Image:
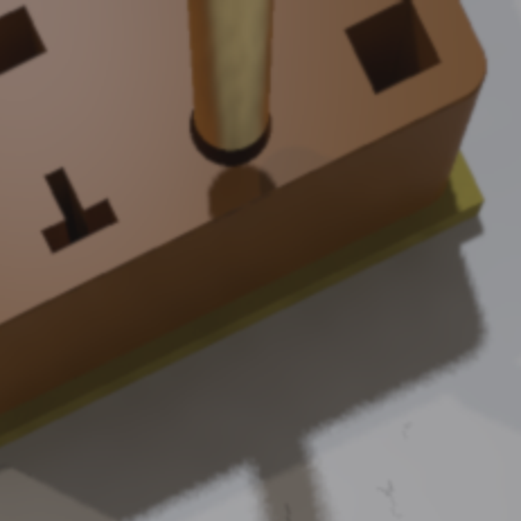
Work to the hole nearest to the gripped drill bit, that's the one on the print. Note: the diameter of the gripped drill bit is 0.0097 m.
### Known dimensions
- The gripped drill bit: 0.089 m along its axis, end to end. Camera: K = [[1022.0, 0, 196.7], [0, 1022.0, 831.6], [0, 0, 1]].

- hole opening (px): (230, 125)
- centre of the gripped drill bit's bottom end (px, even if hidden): (231, 118)
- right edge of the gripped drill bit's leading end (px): (261, 118)
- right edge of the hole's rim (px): (272, 126)
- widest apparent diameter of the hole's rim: 83 px
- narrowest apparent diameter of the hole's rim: 82 px
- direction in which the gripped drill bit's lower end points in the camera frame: [0.04, 0.03, 1.00]
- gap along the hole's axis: 6.7 mm
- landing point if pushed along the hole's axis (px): (230, 152)
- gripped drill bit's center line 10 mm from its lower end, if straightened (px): (233, 60)
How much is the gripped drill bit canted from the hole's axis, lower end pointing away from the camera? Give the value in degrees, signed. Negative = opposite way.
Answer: -2
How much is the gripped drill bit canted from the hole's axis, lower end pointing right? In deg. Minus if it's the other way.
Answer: 2
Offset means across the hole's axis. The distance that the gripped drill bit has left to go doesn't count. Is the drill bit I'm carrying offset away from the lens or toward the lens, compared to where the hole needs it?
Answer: It's offset toward the lens.
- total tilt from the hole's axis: 2 deg
